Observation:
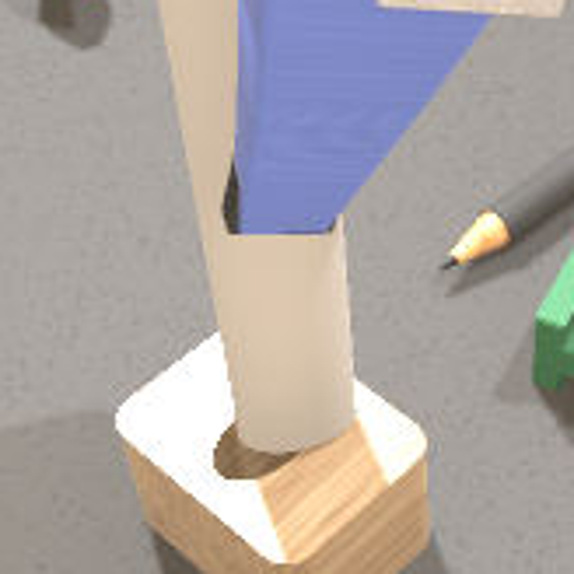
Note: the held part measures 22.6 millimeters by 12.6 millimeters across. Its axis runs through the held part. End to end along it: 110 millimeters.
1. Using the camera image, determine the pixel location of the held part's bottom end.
(297, 422)
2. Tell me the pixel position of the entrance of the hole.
(269, 434)
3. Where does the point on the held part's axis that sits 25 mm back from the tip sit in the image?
(287, 341)
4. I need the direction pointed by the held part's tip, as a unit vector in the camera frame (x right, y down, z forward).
[-0.05, 0.63, 0.77]
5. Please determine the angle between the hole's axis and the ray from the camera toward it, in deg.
36
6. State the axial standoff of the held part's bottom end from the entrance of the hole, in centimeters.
0.16
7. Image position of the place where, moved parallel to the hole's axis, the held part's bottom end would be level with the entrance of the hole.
(298, 427)
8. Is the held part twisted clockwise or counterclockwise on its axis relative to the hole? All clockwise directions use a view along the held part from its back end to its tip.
clockwise
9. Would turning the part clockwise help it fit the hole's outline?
No.
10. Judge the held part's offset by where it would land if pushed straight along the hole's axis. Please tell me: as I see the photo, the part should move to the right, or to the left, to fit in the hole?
To the left
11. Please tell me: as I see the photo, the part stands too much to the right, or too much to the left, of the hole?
Too much to the right
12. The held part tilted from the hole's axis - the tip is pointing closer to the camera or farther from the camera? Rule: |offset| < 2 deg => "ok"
ok
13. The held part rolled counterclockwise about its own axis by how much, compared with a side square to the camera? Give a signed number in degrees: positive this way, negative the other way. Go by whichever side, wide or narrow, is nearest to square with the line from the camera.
8
